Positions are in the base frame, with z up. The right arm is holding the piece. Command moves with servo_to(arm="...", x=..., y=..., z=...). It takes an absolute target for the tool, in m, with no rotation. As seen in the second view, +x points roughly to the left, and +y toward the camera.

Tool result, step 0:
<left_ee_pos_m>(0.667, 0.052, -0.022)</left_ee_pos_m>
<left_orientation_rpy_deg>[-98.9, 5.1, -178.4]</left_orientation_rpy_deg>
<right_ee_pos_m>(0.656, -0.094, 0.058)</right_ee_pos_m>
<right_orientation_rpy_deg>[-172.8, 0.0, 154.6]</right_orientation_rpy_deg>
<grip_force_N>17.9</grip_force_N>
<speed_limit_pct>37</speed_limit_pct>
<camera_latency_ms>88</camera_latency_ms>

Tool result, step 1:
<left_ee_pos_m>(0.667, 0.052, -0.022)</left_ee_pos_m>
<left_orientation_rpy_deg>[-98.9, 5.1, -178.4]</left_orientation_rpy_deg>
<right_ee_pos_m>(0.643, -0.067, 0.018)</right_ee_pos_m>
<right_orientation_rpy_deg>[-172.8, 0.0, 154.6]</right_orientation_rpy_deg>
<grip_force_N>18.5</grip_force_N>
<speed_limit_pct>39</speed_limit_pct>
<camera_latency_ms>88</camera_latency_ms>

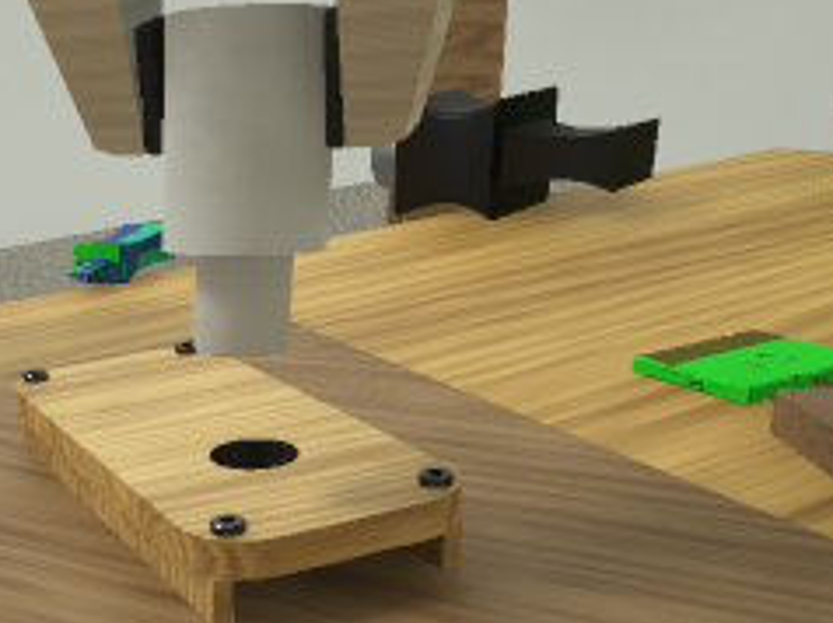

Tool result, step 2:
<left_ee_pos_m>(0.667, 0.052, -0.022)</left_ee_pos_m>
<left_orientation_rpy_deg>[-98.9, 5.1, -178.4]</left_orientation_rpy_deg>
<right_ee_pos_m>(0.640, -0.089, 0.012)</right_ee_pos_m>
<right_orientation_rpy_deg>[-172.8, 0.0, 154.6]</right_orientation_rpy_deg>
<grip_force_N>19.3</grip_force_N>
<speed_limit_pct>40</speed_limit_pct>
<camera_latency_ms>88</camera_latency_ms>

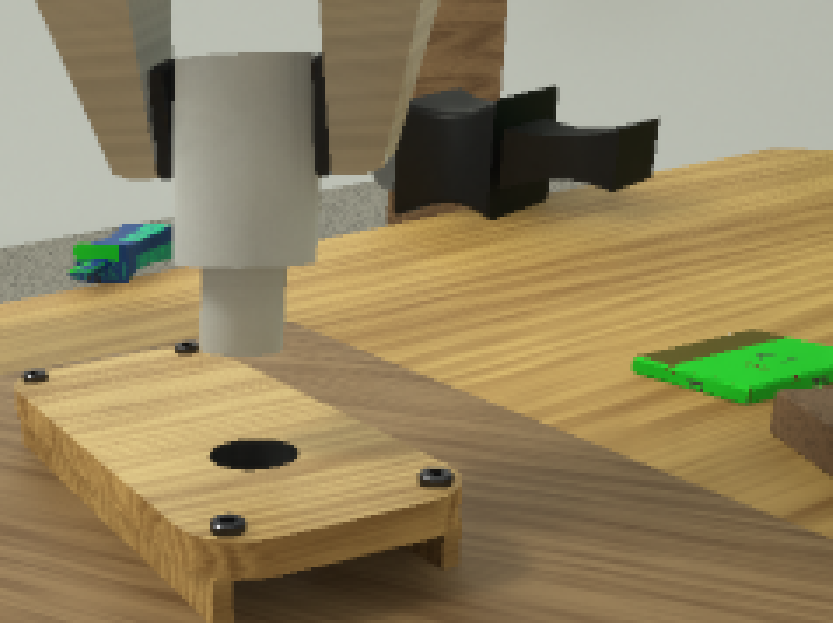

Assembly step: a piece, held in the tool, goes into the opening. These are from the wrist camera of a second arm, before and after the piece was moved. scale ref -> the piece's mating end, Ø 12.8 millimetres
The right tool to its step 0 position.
servo_to(arm="right", x=0.656, y=-0.094, z=0.058)
